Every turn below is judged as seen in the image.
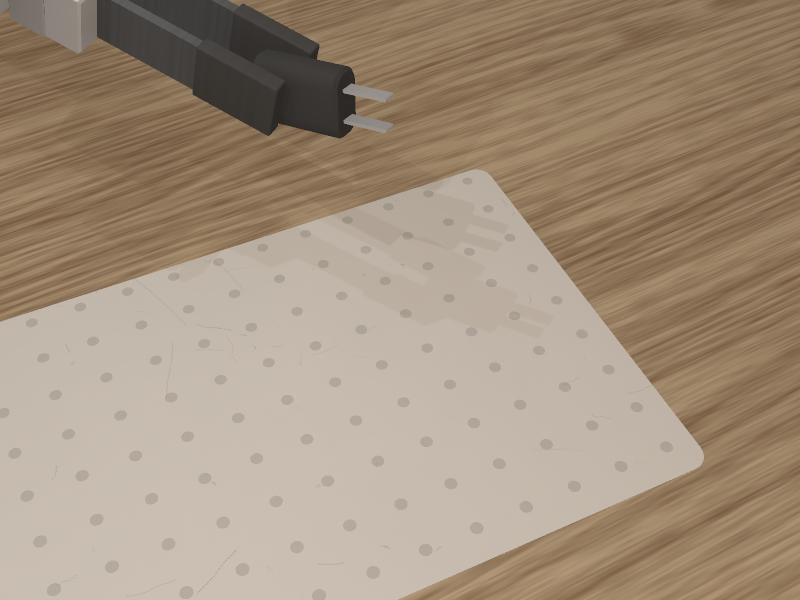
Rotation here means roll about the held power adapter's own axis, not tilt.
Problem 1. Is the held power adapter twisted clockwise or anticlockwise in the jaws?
Clockwise
